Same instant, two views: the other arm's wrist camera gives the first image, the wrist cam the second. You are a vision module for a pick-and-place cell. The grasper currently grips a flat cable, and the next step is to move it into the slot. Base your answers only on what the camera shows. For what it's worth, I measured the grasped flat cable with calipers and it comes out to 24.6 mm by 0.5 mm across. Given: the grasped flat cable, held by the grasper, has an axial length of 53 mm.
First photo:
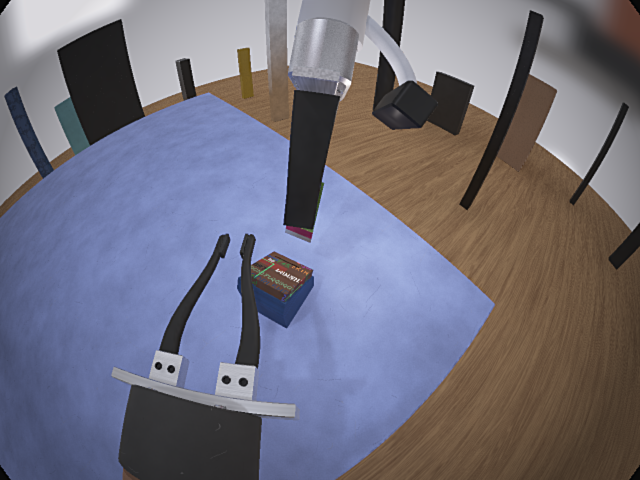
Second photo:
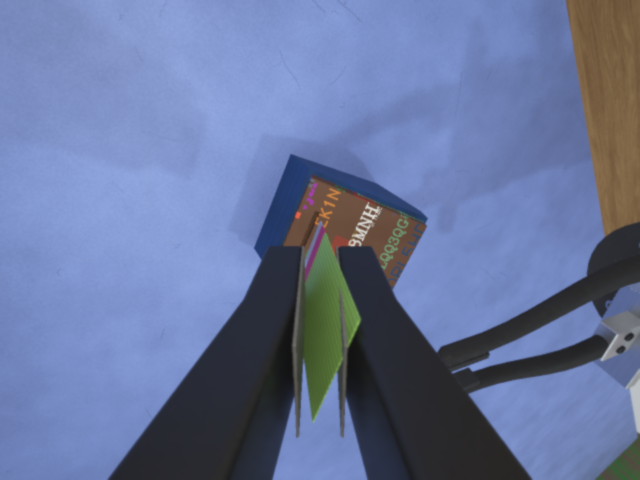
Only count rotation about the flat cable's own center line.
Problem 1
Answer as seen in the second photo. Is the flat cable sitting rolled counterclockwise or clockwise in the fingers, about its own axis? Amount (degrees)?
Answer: Clockwise, 20.1°

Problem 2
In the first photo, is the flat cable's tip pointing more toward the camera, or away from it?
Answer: Away
